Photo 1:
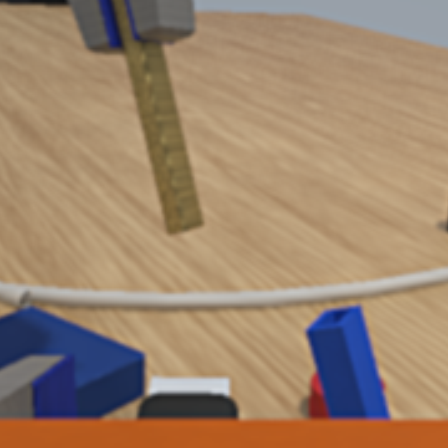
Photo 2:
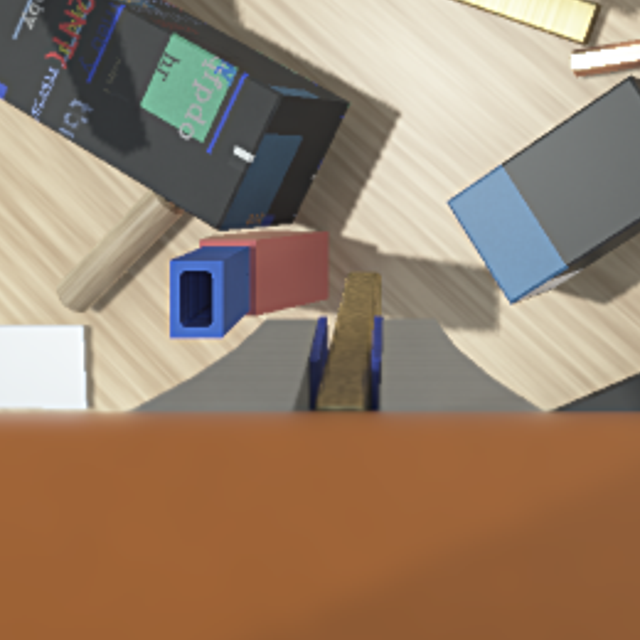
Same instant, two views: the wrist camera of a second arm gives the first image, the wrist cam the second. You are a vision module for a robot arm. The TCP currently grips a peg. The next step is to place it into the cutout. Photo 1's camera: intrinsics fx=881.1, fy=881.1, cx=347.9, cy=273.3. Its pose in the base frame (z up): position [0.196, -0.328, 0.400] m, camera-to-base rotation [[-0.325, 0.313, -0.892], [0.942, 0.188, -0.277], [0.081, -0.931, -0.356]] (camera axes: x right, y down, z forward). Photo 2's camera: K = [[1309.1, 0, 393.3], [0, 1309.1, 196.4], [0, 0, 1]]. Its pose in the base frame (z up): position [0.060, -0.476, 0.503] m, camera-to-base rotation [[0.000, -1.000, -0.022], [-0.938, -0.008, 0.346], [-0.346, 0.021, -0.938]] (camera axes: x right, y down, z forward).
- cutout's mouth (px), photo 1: (333, 317)
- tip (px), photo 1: (186, 230)
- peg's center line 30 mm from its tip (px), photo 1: (152, 84)
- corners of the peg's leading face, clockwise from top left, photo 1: (166, 235), (187, 228), (206, 225), (185, 232)
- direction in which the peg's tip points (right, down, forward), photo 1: [0.20, 0.97, 0.15]
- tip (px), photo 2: (364, 302)
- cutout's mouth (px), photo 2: (196, 299)
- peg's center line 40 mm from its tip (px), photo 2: (351, 383)
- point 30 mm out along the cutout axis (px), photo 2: (160, 322)
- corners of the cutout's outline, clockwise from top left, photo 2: (179, 270), (212, 270), (212, 327), (179, 327)
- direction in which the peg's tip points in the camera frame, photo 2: [0.01, -0.13, 0.99]
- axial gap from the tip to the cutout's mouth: 24 mm
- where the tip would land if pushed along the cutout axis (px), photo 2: (367, 286)
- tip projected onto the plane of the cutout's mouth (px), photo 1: (219, 336)
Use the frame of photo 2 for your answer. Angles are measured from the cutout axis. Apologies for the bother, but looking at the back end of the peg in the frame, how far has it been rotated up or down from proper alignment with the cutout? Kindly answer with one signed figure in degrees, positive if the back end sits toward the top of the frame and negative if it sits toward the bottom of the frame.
-6°
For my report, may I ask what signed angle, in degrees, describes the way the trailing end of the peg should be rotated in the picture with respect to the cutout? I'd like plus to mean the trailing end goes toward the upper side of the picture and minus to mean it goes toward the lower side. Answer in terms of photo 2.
+6°
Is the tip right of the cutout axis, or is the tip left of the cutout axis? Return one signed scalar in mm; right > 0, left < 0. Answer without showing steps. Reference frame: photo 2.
26
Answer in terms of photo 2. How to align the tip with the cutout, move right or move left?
left
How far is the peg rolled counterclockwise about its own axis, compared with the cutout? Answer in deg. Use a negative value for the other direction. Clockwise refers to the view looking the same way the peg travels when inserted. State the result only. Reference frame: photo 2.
0
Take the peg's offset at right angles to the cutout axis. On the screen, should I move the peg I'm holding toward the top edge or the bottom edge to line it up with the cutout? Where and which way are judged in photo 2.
bottom
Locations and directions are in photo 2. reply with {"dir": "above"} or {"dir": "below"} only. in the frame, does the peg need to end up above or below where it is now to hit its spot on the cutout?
{"dir": "below"}
